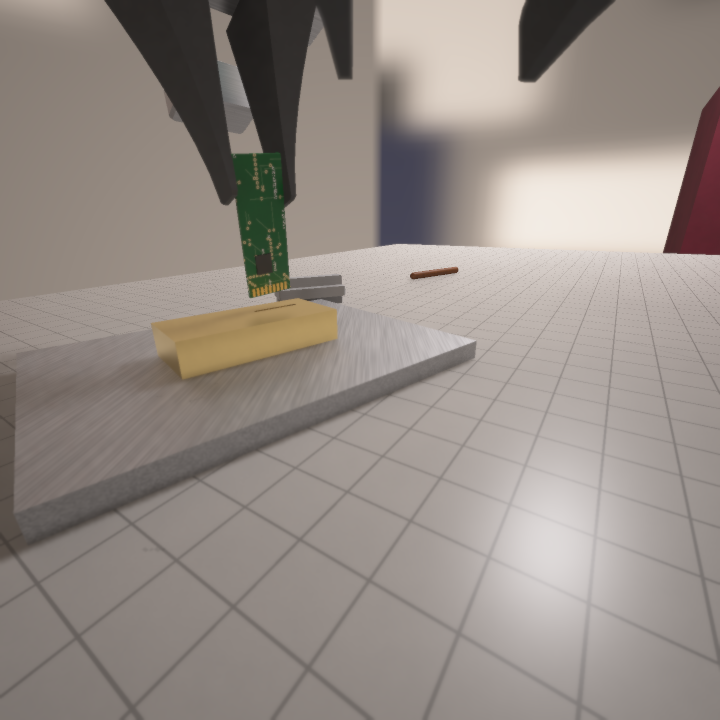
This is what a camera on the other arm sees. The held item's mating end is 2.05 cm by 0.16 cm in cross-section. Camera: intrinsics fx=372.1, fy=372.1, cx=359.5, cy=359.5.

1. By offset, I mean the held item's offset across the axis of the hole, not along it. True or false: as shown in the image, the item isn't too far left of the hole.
False
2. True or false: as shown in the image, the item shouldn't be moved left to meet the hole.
True
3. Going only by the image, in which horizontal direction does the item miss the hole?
Leftward
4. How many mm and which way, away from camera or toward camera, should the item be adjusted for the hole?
3 mm toward the camera.
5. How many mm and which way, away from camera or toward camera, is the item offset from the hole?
3 mm away from the camera.
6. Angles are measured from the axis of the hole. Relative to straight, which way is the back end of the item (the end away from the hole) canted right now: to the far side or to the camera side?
Camera side
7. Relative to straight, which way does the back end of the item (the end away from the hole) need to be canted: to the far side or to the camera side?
Far side
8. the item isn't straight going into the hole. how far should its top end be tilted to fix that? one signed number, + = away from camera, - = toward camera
+11°
